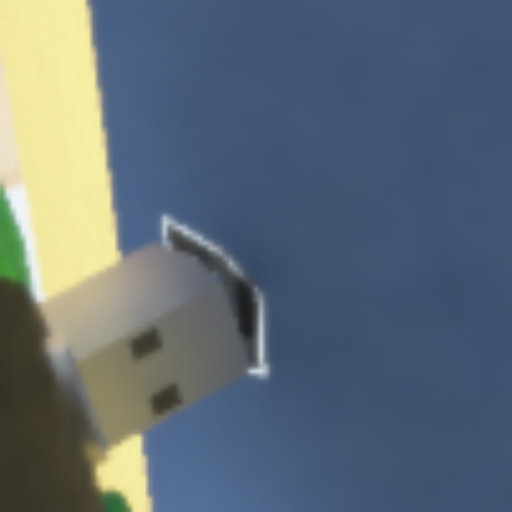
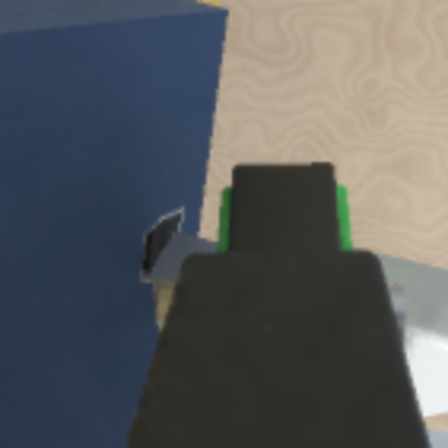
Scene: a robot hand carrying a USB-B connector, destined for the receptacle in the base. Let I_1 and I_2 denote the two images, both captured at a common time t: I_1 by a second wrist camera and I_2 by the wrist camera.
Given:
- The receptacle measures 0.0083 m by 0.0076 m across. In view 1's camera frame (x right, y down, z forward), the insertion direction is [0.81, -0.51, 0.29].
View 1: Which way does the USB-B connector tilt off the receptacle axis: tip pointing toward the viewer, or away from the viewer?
Toward
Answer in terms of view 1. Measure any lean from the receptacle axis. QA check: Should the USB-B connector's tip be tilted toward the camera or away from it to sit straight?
The tip should be tilted 7° away from the camera.
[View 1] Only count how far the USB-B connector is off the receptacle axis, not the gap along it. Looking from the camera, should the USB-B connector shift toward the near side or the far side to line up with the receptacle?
Far side
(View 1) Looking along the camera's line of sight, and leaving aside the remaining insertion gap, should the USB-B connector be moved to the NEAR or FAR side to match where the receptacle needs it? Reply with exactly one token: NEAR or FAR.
FAR
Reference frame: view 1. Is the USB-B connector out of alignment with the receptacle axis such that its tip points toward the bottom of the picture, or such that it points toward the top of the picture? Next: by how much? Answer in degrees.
Down, 4°
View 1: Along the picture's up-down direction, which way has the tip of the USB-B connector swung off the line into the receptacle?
Downward
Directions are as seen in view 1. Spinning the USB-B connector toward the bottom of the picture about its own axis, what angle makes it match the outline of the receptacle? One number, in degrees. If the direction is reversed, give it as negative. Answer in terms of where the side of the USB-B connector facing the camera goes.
+21
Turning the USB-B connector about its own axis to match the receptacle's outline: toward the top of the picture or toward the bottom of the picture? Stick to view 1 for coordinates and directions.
Down
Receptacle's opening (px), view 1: (214, 303)
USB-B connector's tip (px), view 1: (208, 312)
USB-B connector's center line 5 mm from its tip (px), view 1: (135, 351)
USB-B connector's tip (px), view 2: (164, 272)
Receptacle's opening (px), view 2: (161, 248)
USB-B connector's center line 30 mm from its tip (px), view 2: (393, 334)
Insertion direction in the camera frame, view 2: [-0.88, -0.34, 0.34]
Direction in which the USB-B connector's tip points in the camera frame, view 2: [-0.94, -0.25, 0.24]
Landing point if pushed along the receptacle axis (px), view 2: (150, 267)
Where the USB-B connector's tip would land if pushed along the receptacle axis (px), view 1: (237, 293)
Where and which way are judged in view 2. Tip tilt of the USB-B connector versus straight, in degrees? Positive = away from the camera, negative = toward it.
-6°
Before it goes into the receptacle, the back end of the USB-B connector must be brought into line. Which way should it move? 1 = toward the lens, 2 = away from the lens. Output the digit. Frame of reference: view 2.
1
